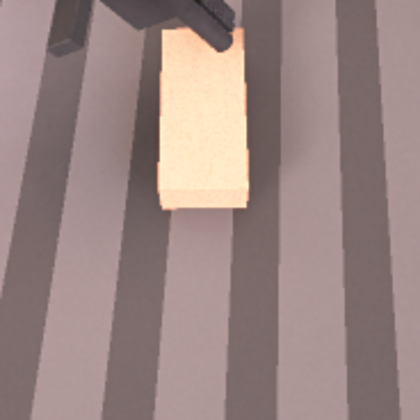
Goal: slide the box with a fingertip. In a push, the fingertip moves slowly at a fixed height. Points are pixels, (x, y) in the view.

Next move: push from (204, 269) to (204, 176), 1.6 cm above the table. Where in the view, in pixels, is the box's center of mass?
(203, 116)

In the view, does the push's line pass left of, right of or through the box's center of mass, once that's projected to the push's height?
Through it

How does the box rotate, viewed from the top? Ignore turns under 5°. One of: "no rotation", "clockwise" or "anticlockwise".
no rotation
